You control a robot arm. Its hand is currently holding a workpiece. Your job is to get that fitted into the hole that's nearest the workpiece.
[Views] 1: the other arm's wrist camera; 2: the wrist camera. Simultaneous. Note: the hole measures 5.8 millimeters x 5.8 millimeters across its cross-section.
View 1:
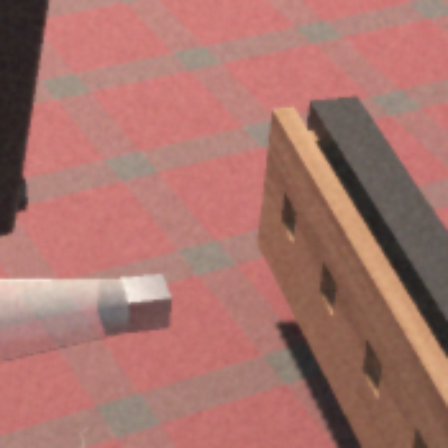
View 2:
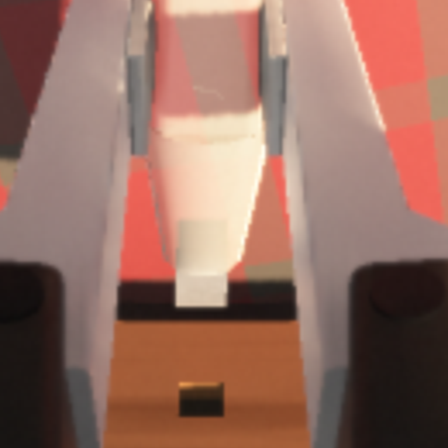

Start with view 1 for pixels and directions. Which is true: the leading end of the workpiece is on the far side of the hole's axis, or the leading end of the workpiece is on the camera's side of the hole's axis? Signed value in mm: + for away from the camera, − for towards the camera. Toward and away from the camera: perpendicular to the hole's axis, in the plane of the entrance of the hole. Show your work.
View 1: tip at (166, 300), hole at (327, 288)
View 2: tip at (201, 290), hole at (201, 399)
Let g be the gap along the axis, d the offset away from view 1's camera, and s the offset downward in view 1
s ≈ -1.3 mm
In view 1 it looks 23.6 mm out along the axis: 0.94 g + 0.34 d = 23.6
In view 2 it looks 0.1 mm across the axis (right is positive): 0.77 d - 0.64 s = 0.1
Solving: g = 25.5 mm, d = -1.0 mm
Answer: -1.0
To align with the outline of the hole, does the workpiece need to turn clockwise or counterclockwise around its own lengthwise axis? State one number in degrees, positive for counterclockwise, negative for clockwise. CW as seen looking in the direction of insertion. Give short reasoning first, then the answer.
Across its tip, its midline runs from (164, 316) to (167, 285)
Matched to the hole, that would run from (164, 316) to (167, 285)
So it's rolled about 0°
Answer: 0
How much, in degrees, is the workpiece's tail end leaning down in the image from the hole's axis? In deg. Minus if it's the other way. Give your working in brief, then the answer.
Tip at (166, 300)
20 mm back along its center line: (30, 316)
If it were straight, that would be at (31, 318)
The difference has a component of 2.2 px up in the image
At about 7.16 px/mm, that's 2.2 / 7.16 = 0.3 mm
Its tail end leans asin(0.3 / 20) = 1° that way, so its tip points down in the image
Answer: -1
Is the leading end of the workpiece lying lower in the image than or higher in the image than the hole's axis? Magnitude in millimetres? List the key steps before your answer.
Tip at (166, 300), hole at (327, 288)
Gap along the axis ≈ 25.4 mm
Pushed straight in, it lands at (328, 279)
Its miss has a component of 8.6 px up in the image
Scale that way ≈ 6.8 px/mm
Offset = 8.6 / 6.8 = 1.3 mm
Answer: Higher, 1.3 mm
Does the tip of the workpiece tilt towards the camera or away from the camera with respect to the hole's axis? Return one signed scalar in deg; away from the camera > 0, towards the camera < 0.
-1
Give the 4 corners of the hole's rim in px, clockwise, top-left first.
(323, 260), (336, 285), (332, 316), (319, 291)
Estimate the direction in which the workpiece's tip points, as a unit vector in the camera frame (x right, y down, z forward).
[0.96, -0.05, 0.28]
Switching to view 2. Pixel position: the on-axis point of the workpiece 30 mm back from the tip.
(206, 95)
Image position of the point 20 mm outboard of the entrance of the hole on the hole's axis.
(200, 308)
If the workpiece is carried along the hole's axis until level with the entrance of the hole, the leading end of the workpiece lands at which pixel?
(201, 408)
